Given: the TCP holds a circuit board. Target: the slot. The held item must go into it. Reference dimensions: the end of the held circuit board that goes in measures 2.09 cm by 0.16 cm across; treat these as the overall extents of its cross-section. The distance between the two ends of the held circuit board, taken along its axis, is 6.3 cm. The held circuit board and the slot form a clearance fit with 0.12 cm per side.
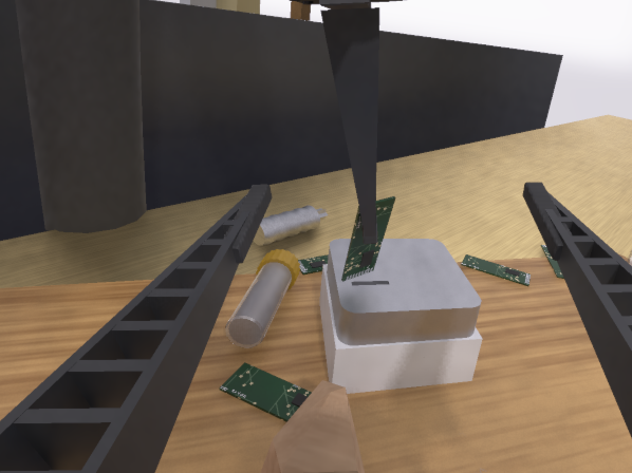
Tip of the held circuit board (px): (357, 275)
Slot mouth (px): (370, 283)
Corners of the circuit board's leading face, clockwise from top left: (341, 279), (372, 268), (373, 270), (342, 281)
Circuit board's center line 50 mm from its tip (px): (373, 218)
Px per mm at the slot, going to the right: 1.6
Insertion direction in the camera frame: [-0.14, 0.94, 0.31]
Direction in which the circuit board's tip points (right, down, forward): [-0.22, 0.75, 0.62]
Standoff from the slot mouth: 5.9 mm
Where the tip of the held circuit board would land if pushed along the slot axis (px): (356, 283)
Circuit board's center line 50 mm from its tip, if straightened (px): (367, 198)

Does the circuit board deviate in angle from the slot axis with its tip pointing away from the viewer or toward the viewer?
Away

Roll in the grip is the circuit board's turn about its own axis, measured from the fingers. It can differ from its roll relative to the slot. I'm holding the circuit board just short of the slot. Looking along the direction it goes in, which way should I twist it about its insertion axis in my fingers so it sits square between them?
Clockwise

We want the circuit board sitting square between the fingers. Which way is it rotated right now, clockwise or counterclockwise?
Right now it's rotated counterclockwise, by 32°.

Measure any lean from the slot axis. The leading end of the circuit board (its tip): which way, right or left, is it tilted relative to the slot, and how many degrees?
Left, 5°

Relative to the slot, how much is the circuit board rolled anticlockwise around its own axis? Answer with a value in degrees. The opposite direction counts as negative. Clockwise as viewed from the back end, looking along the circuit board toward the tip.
20

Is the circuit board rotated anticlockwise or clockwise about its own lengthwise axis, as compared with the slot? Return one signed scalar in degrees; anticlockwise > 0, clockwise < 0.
20

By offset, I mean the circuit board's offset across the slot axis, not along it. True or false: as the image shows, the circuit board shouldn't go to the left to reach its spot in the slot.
True

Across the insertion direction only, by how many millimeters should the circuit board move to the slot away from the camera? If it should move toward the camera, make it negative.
+2.4 mm
